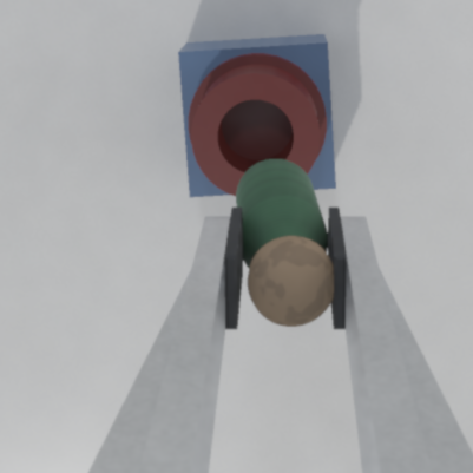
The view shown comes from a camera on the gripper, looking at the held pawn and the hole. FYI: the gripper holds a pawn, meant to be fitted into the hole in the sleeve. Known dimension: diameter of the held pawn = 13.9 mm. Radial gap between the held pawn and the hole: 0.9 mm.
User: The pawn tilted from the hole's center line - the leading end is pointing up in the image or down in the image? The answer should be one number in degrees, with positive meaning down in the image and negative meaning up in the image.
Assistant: -3

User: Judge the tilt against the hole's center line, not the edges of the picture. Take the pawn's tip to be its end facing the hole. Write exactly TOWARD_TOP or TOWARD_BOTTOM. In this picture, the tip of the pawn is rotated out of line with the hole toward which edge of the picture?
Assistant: TOWARD_TOP

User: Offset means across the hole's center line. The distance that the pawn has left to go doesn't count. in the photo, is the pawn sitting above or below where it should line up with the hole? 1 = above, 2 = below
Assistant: 2

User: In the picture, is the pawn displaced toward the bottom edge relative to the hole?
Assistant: Yes

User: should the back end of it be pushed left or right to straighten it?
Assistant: left

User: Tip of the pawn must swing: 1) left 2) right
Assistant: 2

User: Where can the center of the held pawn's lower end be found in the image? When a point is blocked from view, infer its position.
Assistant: [274, 195]

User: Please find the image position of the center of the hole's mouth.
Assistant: [255, 137]

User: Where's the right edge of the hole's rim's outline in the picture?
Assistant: [293, 137]

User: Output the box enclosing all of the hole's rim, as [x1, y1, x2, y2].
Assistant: [217, 99, 293, 174]

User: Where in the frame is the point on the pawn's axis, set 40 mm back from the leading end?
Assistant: [293, 287]

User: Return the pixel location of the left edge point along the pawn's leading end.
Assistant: [238, 196]

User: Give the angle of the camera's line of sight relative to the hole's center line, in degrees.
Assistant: 12 degrees

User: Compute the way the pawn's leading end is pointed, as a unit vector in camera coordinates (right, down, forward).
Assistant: [-0.07, -0.18, 0.98]

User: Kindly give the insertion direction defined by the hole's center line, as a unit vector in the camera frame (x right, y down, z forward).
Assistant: [0.00, -0.13, 0.99]

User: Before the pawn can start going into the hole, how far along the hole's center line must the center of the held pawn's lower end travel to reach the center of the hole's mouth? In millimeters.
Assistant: Hard to tell from nearly end-on: probably 26 to 47 mm. A look from the side would settle it.

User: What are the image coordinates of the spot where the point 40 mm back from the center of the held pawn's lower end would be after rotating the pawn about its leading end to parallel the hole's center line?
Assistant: [271, 273]

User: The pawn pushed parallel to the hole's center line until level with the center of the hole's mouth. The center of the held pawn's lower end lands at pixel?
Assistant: [276, 159]

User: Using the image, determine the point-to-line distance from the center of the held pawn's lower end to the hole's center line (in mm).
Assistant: 6.3 mm
